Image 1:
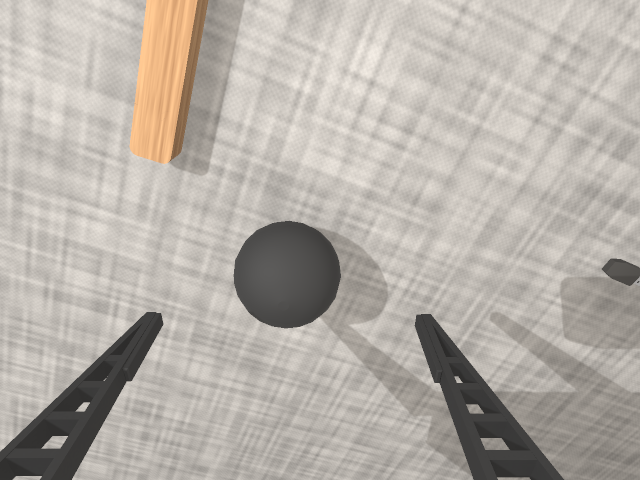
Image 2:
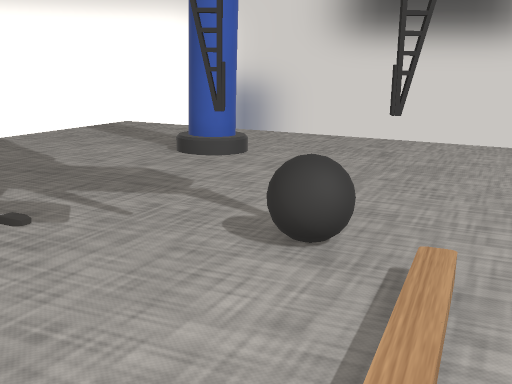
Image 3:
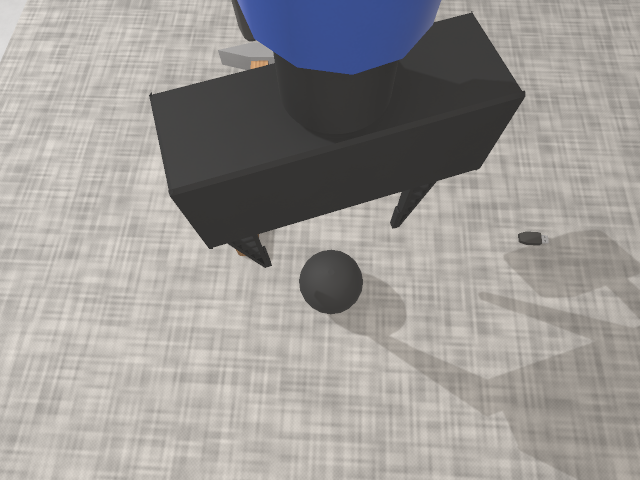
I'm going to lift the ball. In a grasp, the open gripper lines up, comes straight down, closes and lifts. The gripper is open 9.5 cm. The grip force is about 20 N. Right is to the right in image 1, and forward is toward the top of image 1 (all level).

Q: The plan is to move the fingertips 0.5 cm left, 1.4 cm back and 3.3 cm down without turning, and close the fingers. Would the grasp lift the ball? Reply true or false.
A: false

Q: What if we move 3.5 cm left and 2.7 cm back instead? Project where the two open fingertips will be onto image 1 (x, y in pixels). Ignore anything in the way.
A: (89, 371) and (322, 372)

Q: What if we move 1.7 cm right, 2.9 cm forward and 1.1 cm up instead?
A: (186, 266) and (484, 268)

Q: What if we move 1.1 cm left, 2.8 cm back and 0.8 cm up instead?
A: (141, 387) and (385, 388)

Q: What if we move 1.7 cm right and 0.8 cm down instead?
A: (213, 304) and (453, 306)

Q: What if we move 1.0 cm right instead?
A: (189, 318) and (442, 319)

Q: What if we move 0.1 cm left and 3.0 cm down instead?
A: (184, 275) and (397, 277)

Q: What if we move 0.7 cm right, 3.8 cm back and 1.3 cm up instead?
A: (186, 417) and (429, 418)
